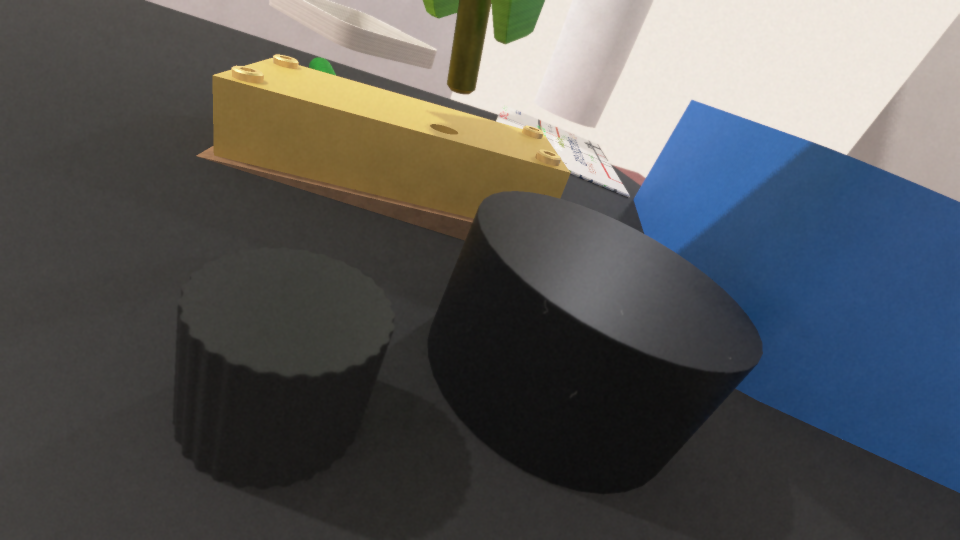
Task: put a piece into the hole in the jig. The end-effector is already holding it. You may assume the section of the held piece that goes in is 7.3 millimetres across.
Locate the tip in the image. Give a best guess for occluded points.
[460, 91]
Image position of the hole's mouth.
[444, 129]
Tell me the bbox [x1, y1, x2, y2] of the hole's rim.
[429, 124, 458, 134]
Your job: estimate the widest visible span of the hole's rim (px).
29 px
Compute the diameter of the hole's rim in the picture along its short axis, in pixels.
7 px
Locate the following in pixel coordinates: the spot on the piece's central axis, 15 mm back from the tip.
[471, 24]
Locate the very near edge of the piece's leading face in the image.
[459, 93]
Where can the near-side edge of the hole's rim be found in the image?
[443, 132]
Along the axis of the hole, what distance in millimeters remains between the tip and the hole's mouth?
10.4 mm
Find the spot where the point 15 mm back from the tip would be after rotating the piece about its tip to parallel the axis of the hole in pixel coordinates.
[476, 25]
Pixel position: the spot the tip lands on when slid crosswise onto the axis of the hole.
[453, 88]
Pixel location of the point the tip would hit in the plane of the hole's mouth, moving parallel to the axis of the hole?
[450, 132]
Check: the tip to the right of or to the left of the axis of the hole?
right
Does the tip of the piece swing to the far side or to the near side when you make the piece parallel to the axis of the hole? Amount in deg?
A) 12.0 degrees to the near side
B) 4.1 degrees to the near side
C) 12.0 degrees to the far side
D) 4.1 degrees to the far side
B
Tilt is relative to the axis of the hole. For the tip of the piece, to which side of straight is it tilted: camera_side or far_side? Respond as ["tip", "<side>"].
["tip", "far_side"]
